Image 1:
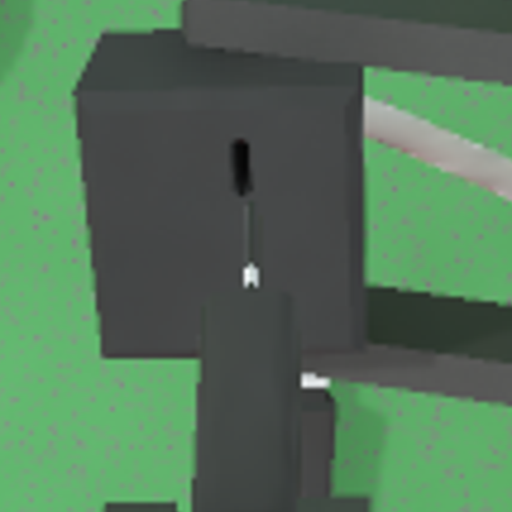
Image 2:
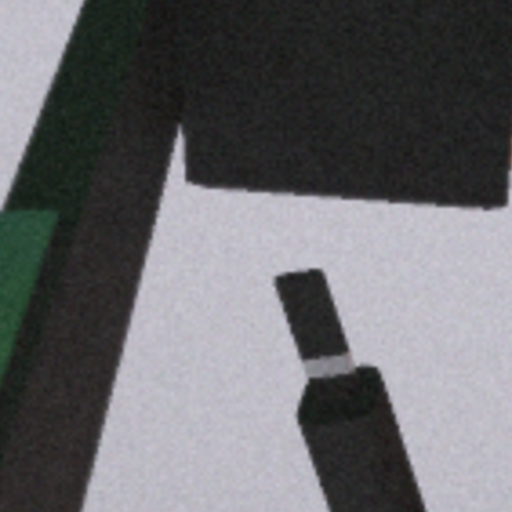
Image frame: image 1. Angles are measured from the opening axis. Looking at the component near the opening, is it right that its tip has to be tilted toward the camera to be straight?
No
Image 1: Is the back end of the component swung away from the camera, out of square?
Yes
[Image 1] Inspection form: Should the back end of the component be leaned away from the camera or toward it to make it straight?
The back end should be leaned 15° toward the camera.
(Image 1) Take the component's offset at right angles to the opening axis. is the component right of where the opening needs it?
yes
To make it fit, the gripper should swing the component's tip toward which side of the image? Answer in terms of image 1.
Right
